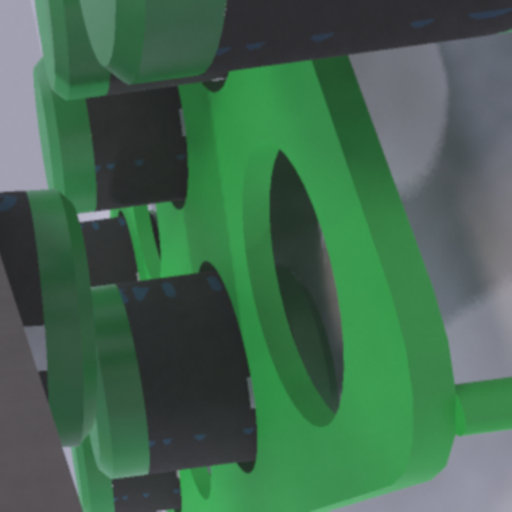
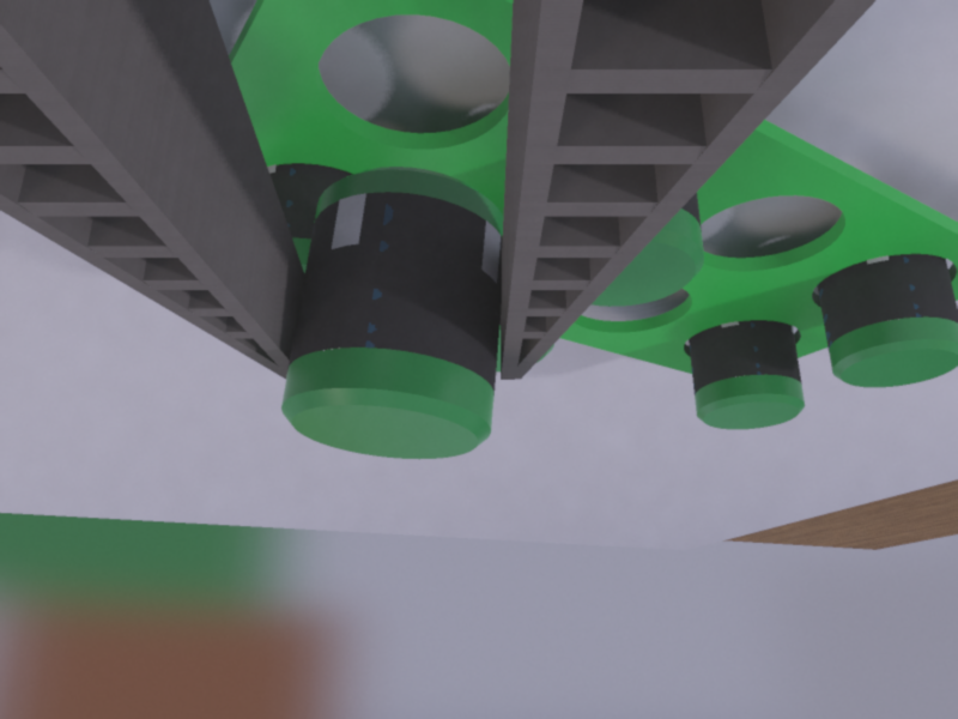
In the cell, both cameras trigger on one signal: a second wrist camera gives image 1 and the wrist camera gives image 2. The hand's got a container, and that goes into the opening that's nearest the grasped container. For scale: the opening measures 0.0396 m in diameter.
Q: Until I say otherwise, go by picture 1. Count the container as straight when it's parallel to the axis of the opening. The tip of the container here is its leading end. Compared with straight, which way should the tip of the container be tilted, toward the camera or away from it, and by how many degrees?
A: Toward the camera, 3°
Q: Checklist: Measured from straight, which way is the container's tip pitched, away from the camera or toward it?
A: The tip is pitched 3° away from the camera.
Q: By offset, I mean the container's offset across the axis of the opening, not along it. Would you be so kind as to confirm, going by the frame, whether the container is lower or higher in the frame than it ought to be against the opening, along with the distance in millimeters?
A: Lower, 0.6 mm
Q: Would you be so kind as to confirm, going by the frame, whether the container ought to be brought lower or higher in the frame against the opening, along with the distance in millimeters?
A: Higher, 0.6 mm
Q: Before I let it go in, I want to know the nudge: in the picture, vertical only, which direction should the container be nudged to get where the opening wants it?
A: Up
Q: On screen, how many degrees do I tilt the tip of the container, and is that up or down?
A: 4°, up
